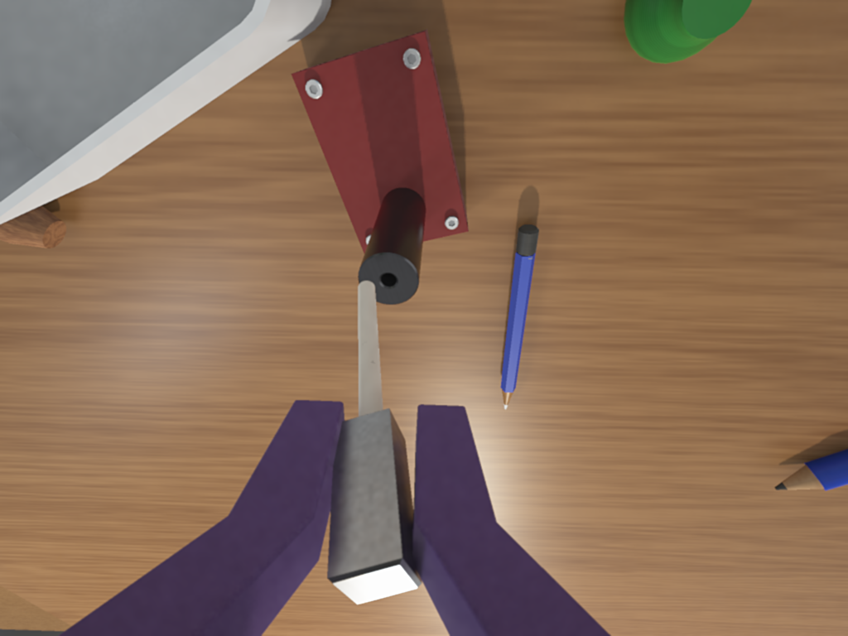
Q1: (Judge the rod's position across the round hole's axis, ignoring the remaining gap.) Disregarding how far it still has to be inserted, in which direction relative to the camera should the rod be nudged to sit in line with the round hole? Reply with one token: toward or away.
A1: away
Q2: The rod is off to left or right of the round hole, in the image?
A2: Left
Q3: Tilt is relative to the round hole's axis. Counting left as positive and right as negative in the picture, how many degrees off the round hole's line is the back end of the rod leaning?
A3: -9.7°
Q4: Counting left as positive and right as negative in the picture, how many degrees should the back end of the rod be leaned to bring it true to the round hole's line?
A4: 9.7°
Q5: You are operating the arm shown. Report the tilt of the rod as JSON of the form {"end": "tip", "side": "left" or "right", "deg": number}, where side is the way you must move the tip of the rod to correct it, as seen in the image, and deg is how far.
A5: {"end": "tip", "side": "right", "deg": 9.7}
